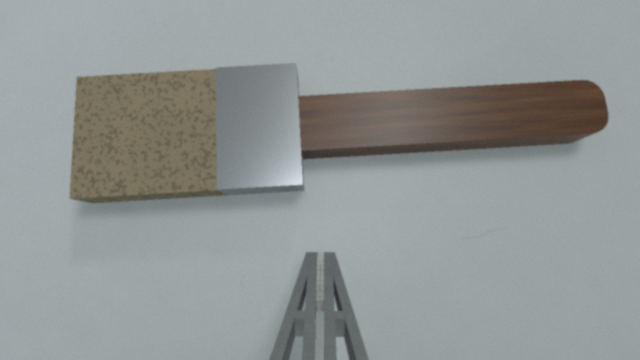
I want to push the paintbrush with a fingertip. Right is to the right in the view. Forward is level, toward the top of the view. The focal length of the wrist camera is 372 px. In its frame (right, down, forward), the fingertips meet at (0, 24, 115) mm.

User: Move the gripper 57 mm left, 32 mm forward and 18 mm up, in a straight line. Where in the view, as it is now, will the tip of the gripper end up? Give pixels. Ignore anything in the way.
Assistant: (115, 139)

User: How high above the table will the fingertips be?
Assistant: 25 mm

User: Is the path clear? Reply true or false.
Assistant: true

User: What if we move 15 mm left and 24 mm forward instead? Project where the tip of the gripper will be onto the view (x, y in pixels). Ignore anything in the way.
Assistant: (273, 180)
